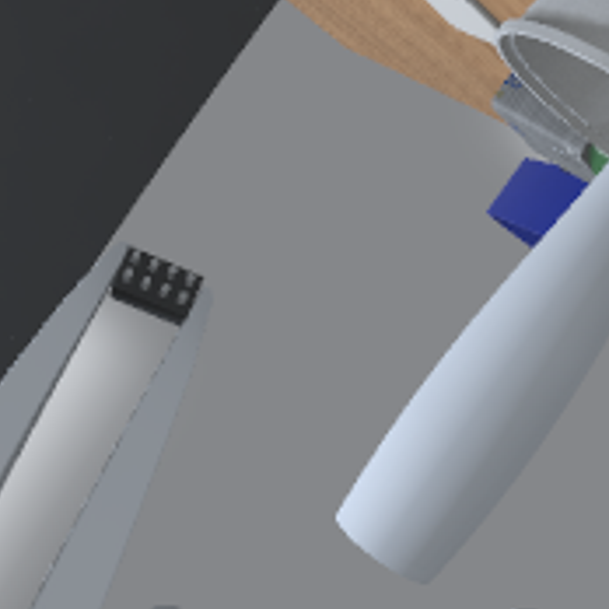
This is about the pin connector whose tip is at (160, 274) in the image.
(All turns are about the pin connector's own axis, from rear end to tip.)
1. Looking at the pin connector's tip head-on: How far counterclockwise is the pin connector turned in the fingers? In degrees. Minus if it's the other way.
6.7
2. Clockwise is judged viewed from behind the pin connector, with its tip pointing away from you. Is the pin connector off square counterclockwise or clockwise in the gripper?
Clockwise
